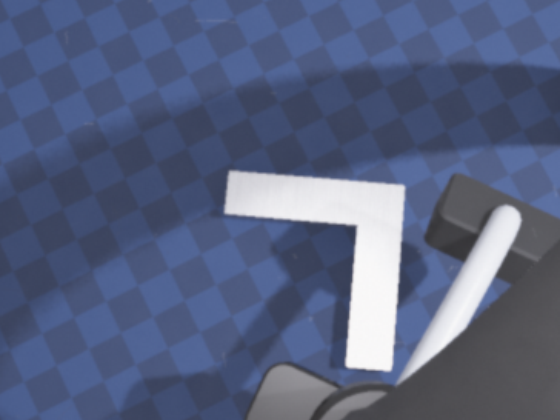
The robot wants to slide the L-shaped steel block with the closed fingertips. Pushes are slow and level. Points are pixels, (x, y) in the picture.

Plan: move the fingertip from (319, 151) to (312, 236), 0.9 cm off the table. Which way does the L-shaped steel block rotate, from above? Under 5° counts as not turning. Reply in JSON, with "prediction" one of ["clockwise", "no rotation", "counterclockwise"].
{"prediction": "counterclockwise"}
